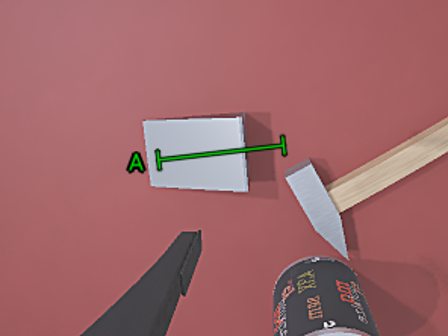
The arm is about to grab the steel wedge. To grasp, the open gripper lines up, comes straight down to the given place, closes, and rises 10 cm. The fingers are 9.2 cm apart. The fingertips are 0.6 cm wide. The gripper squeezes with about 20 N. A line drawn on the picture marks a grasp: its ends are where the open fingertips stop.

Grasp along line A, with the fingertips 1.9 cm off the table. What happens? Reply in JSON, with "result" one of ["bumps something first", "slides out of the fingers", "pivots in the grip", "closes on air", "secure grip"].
{"result": "slides out of the fingers"}
